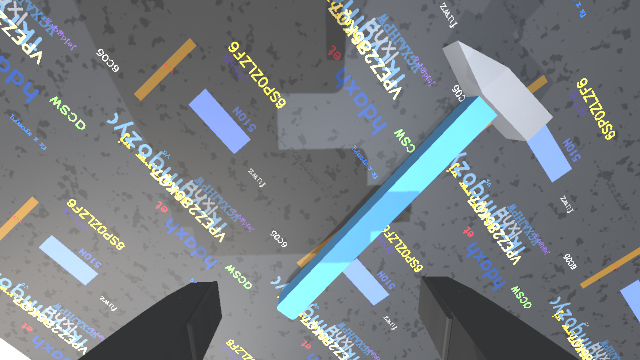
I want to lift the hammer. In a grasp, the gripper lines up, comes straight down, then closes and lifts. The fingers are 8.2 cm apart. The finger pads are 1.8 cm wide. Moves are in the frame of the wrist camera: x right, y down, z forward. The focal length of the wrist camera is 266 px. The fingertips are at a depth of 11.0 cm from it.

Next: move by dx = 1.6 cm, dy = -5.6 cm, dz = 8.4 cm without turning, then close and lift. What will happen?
A finger hits the hammer on the way in.
